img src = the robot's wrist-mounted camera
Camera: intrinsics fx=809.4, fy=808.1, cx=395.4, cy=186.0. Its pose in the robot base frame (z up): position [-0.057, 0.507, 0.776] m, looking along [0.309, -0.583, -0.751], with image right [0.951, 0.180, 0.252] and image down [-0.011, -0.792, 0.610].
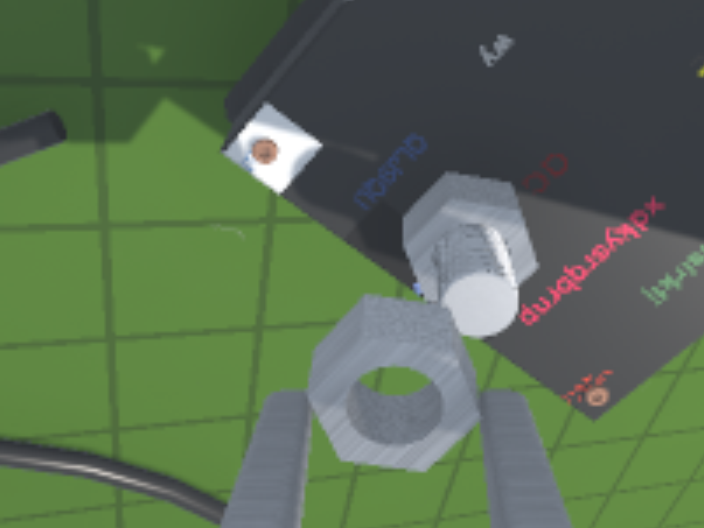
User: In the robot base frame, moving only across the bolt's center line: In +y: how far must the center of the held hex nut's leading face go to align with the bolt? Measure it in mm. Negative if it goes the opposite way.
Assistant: 4.4

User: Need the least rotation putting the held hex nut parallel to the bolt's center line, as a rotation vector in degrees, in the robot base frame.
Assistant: [3, 1, 1]

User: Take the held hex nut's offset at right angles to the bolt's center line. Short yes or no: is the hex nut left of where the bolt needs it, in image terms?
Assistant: Yes

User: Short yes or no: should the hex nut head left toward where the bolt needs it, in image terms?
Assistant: No

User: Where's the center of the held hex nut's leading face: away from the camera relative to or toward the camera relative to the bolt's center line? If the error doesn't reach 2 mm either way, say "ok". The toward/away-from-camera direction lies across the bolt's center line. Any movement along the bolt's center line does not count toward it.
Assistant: ok

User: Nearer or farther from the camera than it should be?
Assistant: farther

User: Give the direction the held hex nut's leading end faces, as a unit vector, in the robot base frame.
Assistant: [0.30, -0.22, -0.93]

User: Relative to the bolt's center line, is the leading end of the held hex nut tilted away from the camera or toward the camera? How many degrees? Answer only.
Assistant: Away, 3.0°

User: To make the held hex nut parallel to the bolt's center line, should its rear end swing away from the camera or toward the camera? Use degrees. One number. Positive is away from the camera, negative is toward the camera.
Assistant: 3.0

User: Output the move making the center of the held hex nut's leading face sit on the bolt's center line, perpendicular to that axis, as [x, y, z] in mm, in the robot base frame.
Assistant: [11.3, 4.4, 2.6]
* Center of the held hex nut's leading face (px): [395, 358]
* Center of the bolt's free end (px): [479, 306]
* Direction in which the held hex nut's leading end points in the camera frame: [0.01, -0.39, 0.92]
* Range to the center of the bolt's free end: 12.0 cm
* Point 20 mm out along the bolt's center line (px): [494, 399]
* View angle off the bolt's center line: 35.1°
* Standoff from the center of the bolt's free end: 9.2 mm
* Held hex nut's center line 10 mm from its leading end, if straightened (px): [395, 409]
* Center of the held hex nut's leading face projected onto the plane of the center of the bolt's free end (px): [395, 319]
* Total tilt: 3.0°
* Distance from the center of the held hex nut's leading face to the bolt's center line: 12.4 mm
